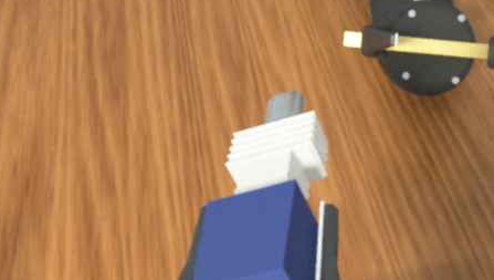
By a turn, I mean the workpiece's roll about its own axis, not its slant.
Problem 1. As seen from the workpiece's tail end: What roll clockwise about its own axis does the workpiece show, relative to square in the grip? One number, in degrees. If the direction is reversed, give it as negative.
-19
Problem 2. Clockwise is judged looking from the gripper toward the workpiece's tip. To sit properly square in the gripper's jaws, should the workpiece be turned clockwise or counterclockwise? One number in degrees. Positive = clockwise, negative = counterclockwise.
+19
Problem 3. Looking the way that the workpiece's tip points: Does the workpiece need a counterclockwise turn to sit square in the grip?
no
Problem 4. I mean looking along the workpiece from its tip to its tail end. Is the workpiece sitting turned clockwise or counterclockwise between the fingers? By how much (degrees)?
19° clockwise
